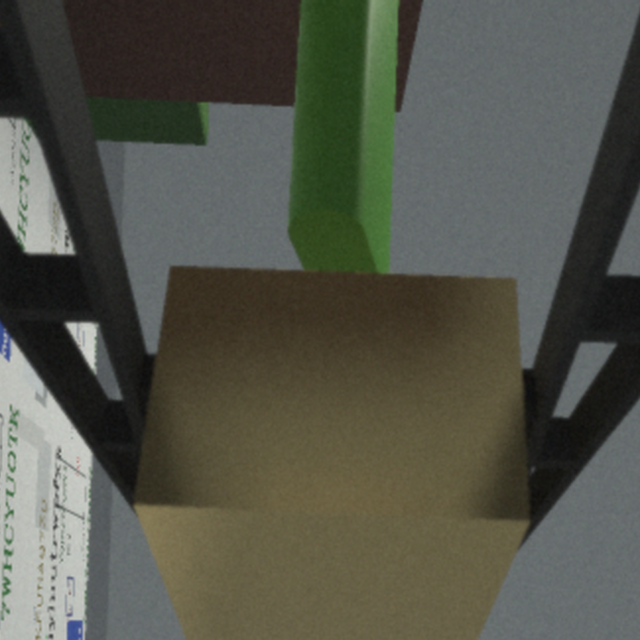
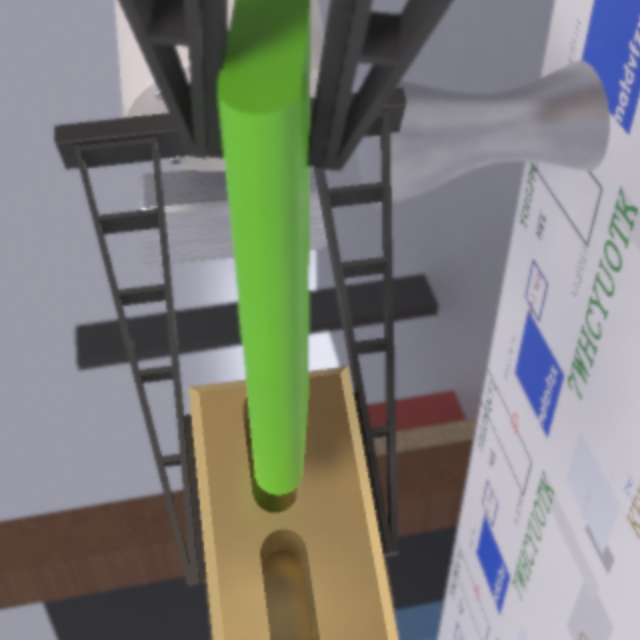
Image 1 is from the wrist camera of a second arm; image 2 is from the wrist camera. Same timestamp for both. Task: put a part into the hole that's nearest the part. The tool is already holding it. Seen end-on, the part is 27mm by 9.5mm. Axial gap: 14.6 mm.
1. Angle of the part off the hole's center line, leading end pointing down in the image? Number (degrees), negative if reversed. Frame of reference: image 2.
12
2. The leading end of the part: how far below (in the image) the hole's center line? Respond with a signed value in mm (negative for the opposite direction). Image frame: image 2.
0
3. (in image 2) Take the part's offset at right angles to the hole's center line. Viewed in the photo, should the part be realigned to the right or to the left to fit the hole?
Left
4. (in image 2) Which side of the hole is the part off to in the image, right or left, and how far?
Right, 3 mm
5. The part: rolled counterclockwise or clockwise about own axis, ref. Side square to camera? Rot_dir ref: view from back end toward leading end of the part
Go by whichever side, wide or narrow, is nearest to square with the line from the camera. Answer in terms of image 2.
Clockwise
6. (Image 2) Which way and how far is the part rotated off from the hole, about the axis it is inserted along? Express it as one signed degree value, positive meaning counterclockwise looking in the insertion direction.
-13°
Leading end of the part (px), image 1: [341, 272]
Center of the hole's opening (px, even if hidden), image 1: [358, 359]
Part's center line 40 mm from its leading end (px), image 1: [353, 16]
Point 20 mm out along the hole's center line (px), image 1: [362, 239]
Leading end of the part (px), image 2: [282, 431]
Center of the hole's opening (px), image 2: [269, 449]
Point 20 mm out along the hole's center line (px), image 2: [269, 423]
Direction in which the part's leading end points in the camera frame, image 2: [0.02, 0.65, 0.76]
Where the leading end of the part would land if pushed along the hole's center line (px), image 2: [281, 449]
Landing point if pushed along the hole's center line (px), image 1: [337, 361]
